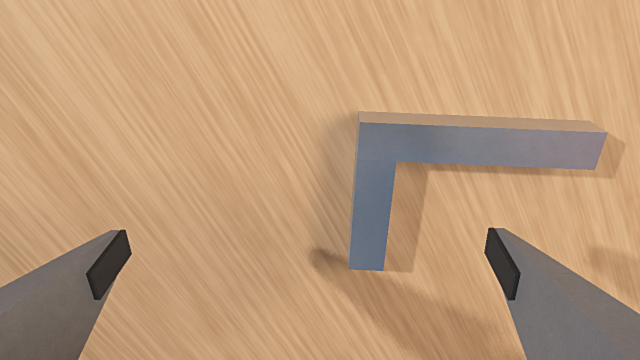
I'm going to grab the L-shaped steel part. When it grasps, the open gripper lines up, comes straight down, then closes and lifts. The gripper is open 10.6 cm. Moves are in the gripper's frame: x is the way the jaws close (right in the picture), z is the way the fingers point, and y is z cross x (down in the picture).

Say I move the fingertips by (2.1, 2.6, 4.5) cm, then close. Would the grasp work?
Yes.
